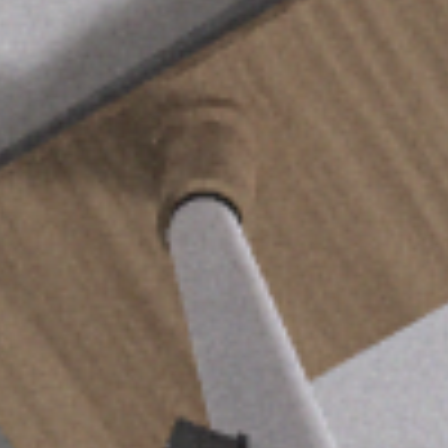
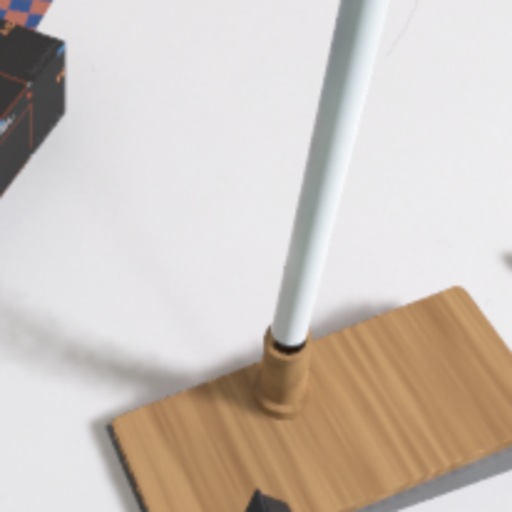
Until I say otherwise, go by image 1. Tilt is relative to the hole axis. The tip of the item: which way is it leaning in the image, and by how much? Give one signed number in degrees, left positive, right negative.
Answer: 4°

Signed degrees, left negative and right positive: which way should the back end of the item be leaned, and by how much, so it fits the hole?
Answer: -4°

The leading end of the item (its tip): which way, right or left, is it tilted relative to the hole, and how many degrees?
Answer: Left, 4°

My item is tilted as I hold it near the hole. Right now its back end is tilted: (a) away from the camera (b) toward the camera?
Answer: b
